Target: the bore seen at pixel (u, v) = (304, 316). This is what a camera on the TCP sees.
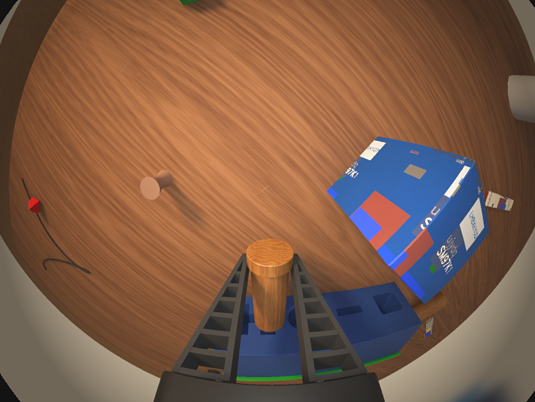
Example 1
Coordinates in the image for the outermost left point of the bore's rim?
[288, 315]
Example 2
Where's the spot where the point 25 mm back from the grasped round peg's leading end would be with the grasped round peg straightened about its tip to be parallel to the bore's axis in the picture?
[269, 304]
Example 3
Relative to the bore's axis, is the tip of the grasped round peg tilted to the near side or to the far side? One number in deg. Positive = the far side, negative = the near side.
0
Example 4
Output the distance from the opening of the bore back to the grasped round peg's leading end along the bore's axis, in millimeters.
0.2 mm
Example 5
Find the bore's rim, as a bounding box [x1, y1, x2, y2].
[288, 304, 319, 329]
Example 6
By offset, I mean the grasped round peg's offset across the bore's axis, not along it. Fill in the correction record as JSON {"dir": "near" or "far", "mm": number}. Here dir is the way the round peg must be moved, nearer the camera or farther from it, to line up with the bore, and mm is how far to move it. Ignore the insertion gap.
{"dir": "far", "mm": 8.1}
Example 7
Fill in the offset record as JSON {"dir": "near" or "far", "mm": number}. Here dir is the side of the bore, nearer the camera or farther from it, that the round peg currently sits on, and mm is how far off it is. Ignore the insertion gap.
{"dir": "near", "mm": 8.1}
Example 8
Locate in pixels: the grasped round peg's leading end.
[269, 320]
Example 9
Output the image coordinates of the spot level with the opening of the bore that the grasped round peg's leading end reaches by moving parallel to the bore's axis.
[269, 320]
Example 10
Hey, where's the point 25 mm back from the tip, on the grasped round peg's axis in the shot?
[269, 304]
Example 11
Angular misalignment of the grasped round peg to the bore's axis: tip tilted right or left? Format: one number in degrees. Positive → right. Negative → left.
0
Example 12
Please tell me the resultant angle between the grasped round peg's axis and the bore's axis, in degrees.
0°
